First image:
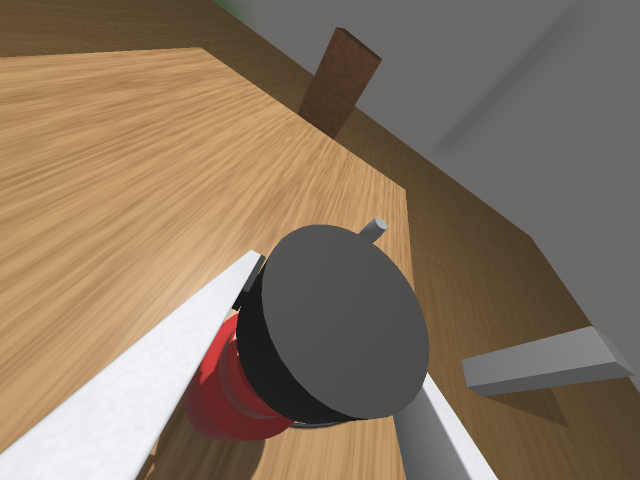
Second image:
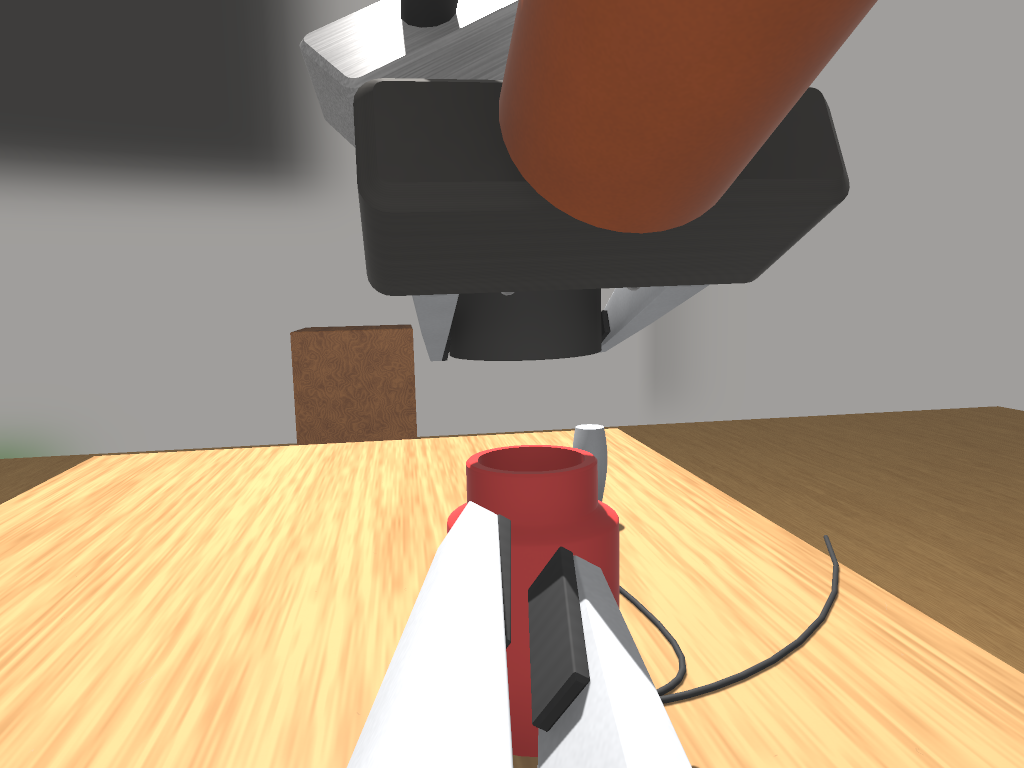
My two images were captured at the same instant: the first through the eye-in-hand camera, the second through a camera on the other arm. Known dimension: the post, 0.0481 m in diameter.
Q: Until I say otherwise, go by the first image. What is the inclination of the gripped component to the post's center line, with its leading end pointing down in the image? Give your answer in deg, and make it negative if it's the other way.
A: -0.6
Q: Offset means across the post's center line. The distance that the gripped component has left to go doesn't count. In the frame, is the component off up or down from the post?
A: down
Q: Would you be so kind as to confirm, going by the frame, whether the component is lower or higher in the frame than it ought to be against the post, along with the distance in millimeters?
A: Lower, 1.2 mm
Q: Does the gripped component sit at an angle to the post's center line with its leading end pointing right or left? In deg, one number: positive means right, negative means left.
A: +1.0
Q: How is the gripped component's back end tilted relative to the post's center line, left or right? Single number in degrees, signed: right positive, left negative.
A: -1.0
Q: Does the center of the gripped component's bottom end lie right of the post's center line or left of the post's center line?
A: left
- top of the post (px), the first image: (279,353)
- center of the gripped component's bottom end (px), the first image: (313,328)
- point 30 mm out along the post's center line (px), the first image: (307,333)
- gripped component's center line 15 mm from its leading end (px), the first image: (334,313)
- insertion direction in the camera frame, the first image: [-0.48, 0.58, 0.66]
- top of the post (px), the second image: (531,458)
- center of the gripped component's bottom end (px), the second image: (525,352)
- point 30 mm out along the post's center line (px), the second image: (529,376)
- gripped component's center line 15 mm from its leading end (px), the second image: (524,310)
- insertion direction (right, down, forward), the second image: [0.02, 0.99, 0.13]
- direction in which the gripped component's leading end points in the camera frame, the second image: [0.03, 0.99, 0.14]
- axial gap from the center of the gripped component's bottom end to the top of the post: 3.89 cm
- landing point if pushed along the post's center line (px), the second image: (527,459)
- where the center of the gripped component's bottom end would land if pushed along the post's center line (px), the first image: (275,355)
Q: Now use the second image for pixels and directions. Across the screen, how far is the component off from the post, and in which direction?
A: 1.4 mm to the left
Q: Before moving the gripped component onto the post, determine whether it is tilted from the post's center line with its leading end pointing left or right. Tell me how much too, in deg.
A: 0.6 deg right
